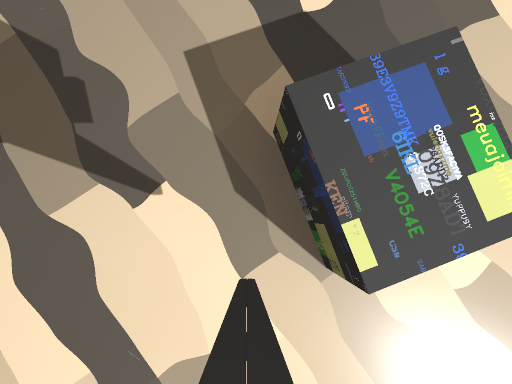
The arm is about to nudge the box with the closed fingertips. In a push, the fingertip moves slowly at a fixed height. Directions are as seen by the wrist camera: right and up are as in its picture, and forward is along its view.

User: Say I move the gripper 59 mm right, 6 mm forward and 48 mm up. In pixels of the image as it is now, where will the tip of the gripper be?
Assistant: (376, 175)

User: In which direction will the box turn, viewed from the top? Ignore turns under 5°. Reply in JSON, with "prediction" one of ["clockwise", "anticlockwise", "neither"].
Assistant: {"prediction": "neither"}
